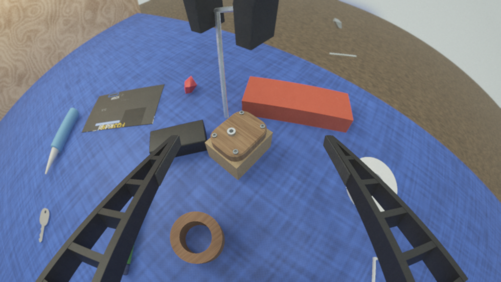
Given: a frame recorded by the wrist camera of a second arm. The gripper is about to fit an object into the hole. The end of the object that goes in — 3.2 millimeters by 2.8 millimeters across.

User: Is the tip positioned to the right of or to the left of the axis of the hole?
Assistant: Left

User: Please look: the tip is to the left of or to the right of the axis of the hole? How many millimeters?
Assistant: Left, 2.3 mm

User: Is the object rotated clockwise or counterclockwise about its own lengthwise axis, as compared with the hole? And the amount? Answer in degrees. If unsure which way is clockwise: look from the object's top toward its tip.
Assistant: Hard to tell from this view: probably between 61° clockwise and 10° counterclockwise. I'd look again from closer, or from another side.

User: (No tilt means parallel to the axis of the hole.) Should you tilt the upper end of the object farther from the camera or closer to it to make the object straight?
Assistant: closer

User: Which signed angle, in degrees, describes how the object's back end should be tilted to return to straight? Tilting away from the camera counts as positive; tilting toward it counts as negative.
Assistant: -17°

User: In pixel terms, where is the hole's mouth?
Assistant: [231, 130]

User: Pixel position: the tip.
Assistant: [226, 117]

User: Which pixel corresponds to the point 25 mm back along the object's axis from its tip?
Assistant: [223, 83]

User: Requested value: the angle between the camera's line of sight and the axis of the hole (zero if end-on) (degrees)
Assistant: 38°

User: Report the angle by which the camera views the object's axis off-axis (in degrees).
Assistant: 59°

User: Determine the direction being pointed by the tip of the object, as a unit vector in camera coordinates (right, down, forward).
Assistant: [0.03, 0.79, 0.62]

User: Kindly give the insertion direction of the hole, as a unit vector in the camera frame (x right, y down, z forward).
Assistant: [-0.01, 0.57, 0.82]

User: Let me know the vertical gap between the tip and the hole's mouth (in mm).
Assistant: 18.7 mm

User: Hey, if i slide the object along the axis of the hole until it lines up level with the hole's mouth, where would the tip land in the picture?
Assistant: [228, 133]
